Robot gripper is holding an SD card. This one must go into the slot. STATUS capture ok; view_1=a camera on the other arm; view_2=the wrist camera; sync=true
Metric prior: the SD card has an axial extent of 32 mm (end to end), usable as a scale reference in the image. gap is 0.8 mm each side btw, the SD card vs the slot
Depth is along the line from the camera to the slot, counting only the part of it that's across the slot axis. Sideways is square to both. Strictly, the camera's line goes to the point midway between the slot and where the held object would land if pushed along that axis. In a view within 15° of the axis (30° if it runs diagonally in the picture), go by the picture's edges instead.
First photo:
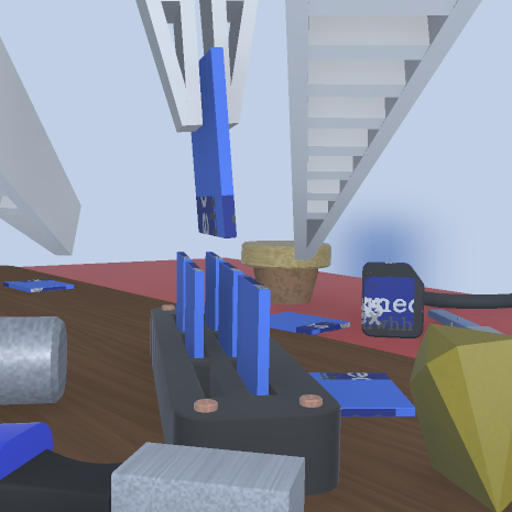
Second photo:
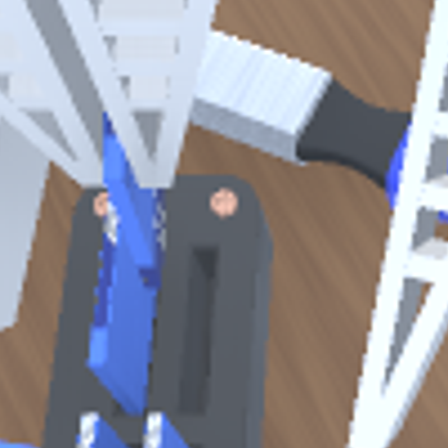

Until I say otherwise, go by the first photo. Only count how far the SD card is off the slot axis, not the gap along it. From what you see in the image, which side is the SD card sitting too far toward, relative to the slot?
The right
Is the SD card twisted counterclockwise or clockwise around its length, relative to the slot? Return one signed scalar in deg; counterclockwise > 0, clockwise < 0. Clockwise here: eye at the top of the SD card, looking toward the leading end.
+5
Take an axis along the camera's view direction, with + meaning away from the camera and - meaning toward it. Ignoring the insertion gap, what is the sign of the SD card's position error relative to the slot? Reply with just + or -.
-
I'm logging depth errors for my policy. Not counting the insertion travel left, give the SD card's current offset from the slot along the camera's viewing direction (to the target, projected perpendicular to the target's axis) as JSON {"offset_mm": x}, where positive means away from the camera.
{"offset_mm": -6.5}
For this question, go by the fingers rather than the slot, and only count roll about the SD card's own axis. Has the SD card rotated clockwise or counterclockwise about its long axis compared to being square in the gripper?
counterclockwise
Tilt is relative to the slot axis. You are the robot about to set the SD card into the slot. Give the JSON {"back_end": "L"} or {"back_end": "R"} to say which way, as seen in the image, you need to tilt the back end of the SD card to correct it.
{"back_end": "R"}
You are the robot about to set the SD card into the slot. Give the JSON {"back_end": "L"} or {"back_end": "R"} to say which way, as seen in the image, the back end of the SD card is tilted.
{"back_end": "L"}
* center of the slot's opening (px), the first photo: (208, 377)
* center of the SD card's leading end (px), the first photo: (216, 235)
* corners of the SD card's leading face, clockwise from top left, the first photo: (198, 232), (208, 232), (236, 237), (224, 238)
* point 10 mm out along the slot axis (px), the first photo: (209, 328)
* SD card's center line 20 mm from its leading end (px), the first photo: (208, 127)
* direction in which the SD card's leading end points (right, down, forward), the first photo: [0.07, 0.99, 0.08]
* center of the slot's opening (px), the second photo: (196, 328)
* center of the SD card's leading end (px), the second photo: (155, 202)
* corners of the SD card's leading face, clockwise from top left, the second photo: (148, 121), (164, 120), (162, 288), (145, 289)
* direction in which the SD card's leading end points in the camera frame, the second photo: [0.04, 0.45, 0.89]
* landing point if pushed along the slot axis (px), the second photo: (198, 285)
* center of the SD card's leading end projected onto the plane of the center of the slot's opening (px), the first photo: (214, 386)
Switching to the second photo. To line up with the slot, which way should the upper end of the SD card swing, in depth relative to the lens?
Away from the lens
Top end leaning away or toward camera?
toward
